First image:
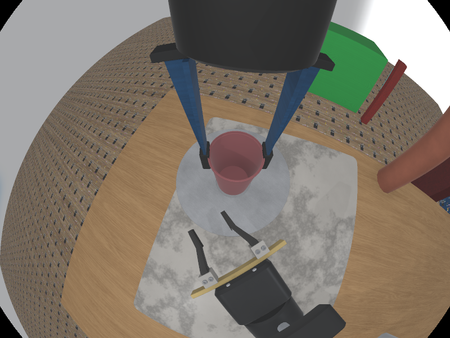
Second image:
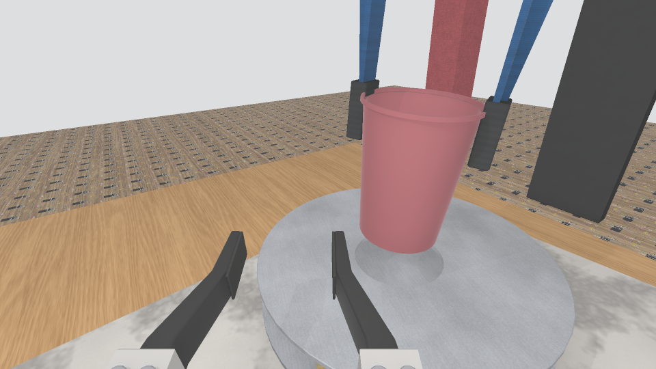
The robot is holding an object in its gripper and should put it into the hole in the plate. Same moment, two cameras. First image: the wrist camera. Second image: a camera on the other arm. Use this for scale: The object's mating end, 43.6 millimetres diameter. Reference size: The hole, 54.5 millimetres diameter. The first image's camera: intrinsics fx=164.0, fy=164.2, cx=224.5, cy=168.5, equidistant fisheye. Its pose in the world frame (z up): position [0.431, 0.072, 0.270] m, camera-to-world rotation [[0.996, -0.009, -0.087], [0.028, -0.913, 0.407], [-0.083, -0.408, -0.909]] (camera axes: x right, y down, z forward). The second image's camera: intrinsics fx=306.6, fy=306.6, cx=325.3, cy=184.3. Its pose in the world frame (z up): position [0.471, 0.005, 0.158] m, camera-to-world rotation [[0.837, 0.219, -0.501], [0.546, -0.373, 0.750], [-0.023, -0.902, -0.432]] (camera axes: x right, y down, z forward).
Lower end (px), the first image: (233, 179)
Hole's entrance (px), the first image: (233, 180)
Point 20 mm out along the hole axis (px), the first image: (232, 175)
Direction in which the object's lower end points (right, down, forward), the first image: [0.00, 0.40, 0.92]
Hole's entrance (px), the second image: (398, 255)
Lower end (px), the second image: (397, 228)
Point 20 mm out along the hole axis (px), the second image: (400, 229)
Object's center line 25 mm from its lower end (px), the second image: (404, 190)
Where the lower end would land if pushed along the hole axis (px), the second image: (394, 263)
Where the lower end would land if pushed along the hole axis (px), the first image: (233, 185)
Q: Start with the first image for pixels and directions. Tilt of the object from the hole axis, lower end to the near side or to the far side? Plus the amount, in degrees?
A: 1° to the far side
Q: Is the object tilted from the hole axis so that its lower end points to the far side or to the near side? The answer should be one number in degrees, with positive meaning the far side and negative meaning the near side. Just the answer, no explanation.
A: 1
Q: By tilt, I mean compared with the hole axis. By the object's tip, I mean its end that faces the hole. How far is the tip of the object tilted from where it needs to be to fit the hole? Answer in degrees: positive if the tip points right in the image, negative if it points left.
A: -5°
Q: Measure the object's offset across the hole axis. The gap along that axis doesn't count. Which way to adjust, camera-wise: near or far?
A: Far.
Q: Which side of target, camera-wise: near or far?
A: Near.
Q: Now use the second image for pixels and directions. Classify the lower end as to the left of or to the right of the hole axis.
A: Left
